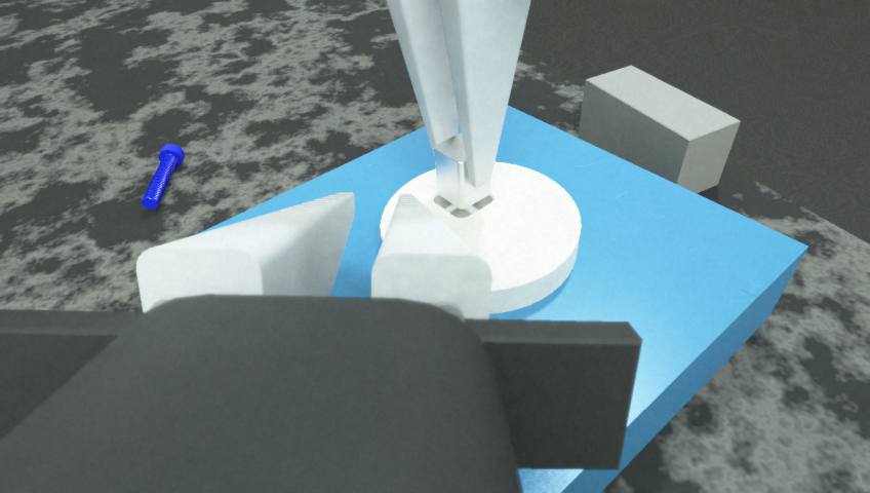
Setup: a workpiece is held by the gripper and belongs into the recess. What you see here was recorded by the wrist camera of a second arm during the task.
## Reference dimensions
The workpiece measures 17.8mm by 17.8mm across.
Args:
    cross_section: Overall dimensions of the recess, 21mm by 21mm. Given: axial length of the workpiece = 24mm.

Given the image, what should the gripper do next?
It's lined up and straight, so push it straight in.
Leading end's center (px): [463, 192]
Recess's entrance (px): [462, 197]
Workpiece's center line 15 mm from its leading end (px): [462, 164]
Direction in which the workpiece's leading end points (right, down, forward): [0.07, 0.73, 0.68]
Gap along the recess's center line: 0.3 cm
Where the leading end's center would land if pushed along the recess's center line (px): [464, 198]
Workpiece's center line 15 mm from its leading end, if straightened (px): [462, 164]
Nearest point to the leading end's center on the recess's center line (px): [462, 191]
